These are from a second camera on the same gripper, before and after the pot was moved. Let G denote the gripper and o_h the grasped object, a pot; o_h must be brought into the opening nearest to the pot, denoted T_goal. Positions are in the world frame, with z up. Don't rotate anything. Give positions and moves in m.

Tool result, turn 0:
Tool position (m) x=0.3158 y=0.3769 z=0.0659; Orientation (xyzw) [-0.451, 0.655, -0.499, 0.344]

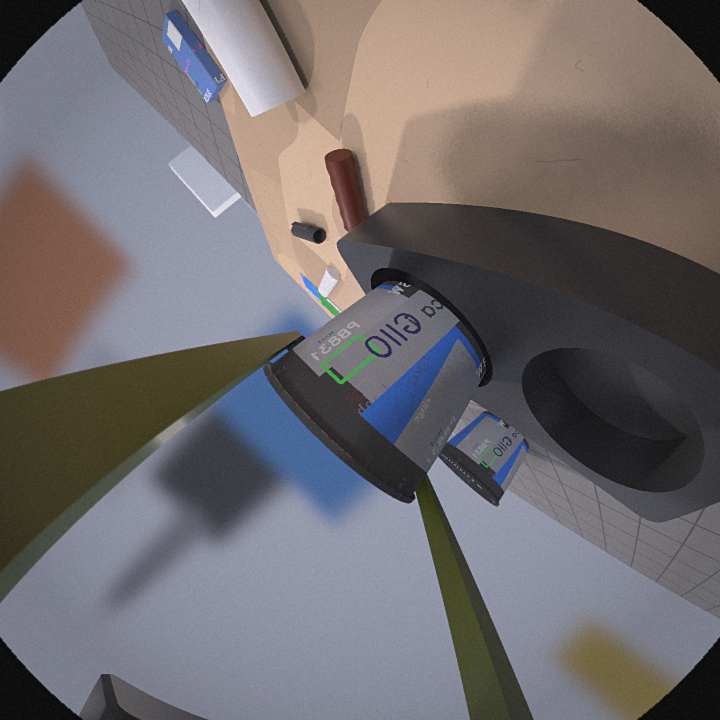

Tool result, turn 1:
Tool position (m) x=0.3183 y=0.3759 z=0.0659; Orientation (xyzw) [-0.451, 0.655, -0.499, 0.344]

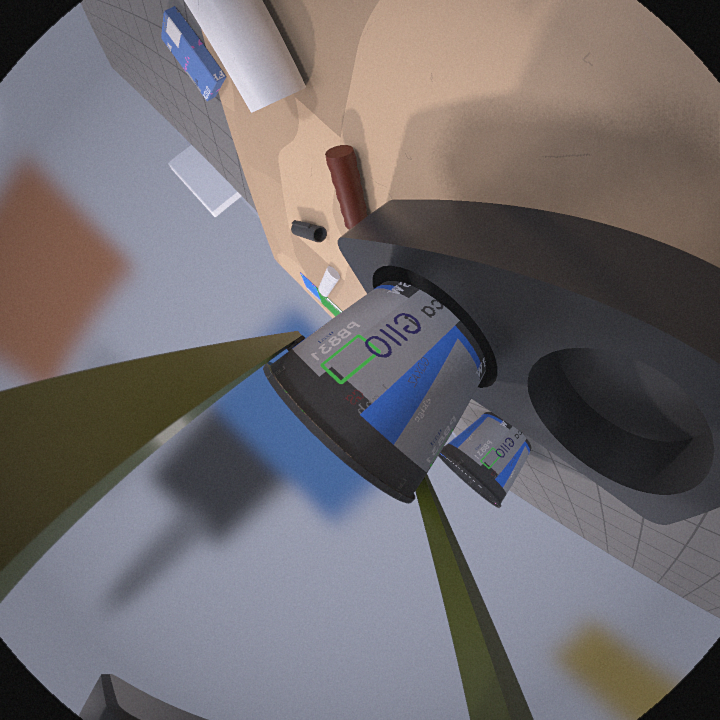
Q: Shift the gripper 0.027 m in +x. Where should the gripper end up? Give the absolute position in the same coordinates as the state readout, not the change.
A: x=0.3453 y=0.3759 z=0.0659
